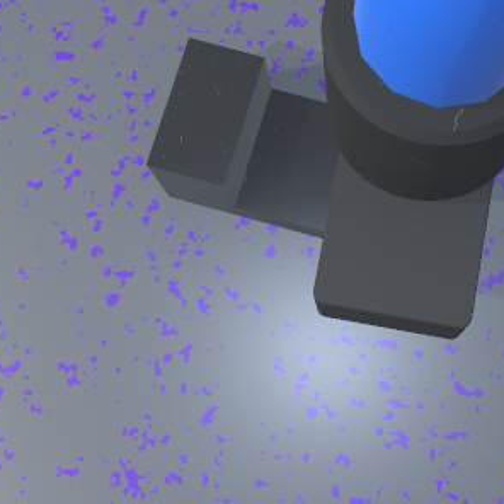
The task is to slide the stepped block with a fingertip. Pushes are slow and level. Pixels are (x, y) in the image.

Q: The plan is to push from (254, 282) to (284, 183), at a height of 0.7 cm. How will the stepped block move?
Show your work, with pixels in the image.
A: In the image, it goes mostly up.
The center of mass is at (242, 141). Projected to the push's height, it's at (245, 150).
The push's line passes right of the center of mass.
Pushing up, right of the center of mass, turns it counterclockwise.
Answer: It slides, and turns counterclockwise by about 25° (seen from above).
